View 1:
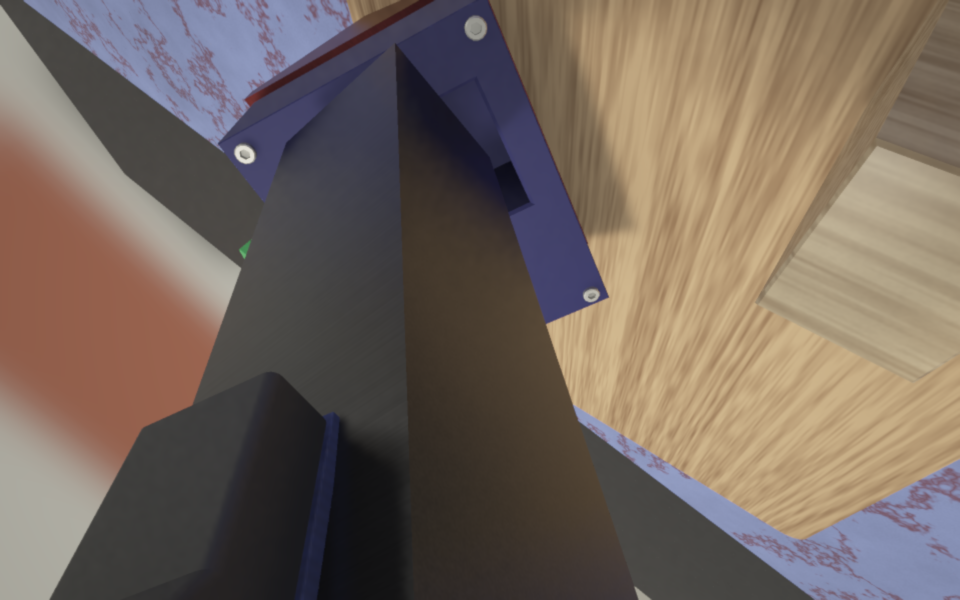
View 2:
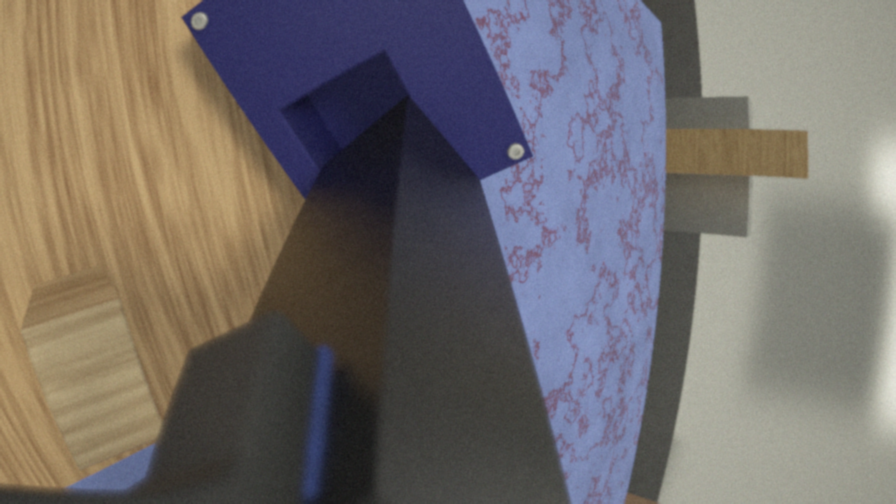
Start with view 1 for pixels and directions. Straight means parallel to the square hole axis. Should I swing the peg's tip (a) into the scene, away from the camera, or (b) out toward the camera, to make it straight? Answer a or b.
a

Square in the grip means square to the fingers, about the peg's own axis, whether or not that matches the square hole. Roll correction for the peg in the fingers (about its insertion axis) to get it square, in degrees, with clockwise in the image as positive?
12°

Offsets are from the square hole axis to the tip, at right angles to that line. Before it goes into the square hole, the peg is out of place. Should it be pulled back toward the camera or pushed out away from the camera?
Pushed out

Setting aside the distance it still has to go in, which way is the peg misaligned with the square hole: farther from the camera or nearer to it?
Nearer

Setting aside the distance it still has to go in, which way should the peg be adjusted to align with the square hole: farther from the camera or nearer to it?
Farther

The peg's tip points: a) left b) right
a

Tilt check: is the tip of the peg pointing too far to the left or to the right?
left

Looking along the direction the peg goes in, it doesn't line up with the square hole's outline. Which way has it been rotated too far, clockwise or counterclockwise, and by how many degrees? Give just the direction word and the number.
counterclockwise 12

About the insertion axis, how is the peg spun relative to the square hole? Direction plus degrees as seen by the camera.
CCW 12°

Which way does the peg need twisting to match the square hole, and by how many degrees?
Clockwise, 12°

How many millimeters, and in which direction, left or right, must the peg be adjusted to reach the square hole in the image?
15 mm, right

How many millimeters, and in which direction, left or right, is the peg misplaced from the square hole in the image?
15 mm, left
